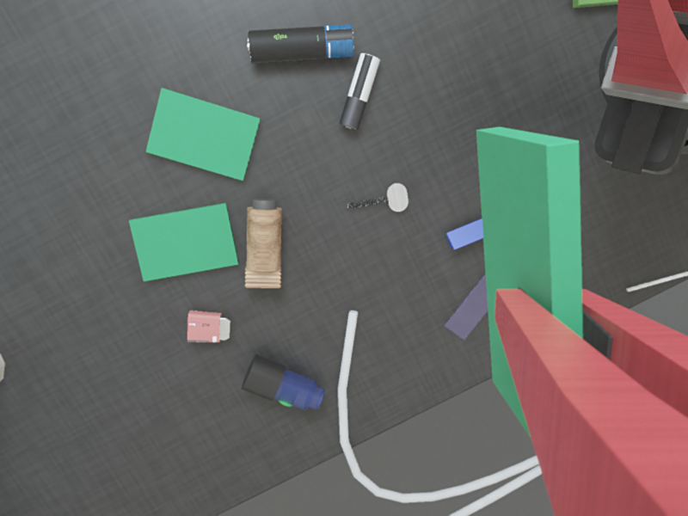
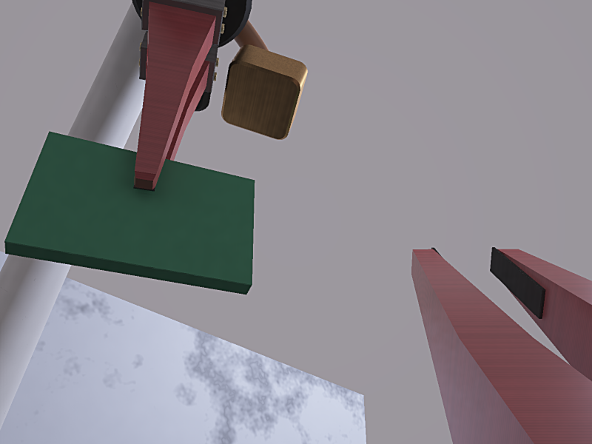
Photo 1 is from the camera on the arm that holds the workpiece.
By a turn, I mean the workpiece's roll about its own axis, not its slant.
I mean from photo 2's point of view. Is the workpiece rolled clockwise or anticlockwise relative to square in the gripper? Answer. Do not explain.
Clockwise

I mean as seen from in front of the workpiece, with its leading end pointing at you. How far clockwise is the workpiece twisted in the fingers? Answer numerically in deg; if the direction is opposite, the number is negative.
+7
